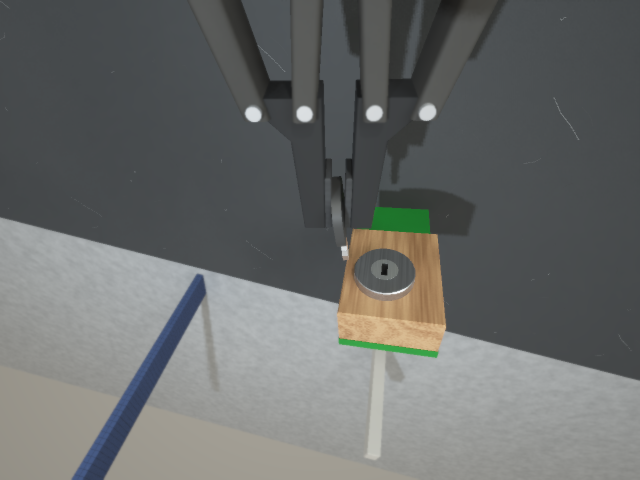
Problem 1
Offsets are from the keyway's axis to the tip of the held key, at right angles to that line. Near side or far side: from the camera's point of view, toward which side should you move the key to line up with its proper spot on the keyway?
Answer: Near side
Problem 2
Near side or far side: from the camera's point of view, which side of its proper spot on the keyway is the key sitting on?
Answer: Far side
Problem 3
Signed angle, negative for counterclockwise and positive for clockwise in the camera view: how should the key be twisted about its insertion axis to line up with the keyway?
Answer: 8°
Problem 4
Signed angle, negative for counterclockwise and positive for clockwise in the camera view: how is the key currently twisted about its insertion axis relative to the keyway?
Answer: -8°
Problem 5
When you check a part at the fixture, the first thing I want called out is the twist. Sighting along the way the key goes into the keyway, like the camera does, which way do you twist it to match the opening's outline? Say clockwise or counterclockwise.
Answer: clockwise
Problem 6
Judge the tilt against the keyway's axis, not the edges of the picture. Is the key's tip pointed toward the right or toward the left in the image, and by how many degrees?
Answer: Toward the right, 3°
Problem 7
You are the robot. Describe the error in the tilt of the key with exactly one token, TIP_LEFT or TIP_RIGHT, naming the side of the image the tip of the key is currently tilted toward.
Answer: TIP_RIGHT
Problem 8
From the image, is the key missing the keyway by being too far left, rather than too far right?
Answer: Yes
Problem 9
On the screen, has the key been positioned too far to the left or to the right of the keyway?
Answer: It has been positioned too far to the left.
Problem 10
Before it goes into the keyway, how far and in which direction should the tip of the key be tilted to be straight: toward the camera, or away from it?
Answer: 6° toward the camera
